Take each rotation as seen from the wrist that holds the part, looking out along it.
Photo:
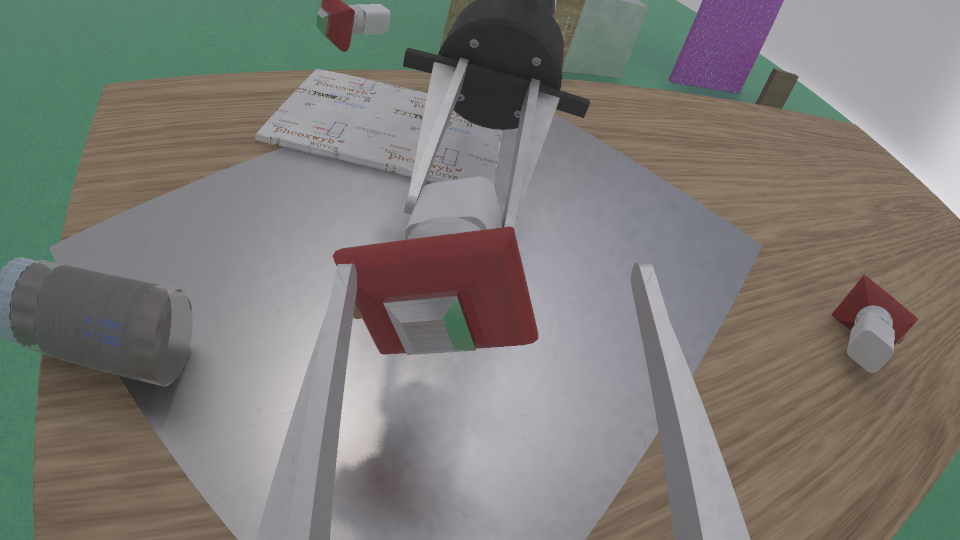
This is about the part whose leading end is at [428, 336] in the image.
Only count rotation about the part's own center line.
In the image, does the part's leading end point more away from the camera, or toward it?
toward
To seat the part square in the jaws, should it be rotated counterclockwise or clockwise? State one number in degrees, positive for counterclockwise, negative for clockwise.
28
